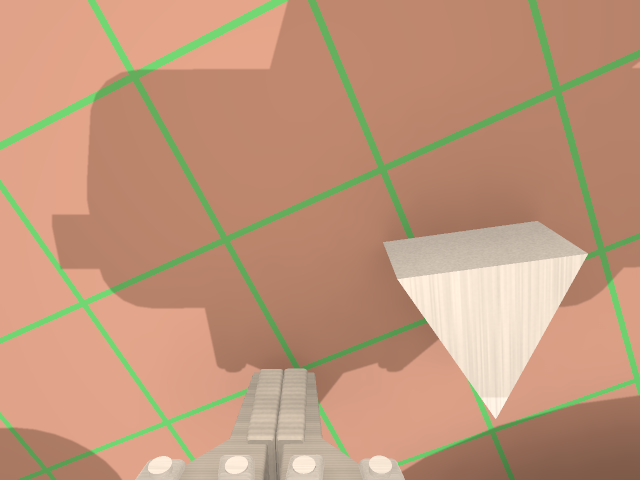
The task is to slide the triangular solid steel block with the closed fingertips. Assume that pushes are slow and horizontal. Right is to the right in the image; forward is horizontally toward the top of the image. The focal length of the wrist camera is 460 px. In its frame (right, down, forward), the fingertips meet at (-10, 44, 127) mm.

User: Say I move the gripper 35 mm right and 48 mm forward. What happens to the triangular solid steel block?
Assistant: It slides, and turns clockwise by about 45° (seen from above).
